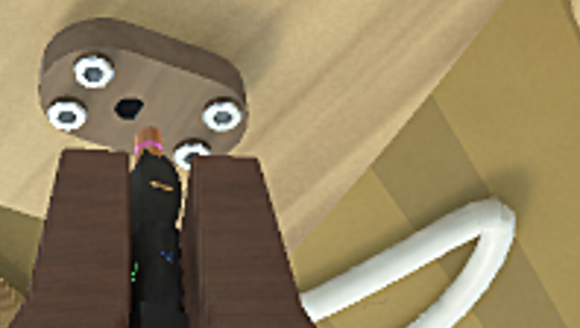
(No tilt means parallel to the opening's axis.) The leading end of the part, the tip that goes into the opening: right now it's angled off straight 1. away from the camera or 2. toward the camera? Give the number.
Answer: 1
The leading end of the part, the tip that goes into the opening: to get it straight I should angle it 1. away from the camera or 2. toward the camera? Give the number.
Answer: 2
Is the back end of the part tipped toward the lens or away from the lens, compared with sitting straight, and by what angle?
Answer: Toward the lens, 6°
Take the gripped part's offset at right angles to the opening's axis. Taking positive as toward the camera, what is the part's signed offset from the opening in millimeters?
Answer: +5 mm
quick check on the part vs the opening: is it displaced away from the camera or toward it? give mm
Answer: toward the camera, 5 mm
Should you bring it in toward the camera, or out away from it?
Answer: Out away from it
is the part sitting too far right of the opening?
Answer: yes
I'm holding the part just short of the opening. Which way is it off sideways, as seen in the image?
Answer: Right.
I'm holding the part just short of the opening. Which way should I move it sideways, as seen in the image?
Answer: Left.
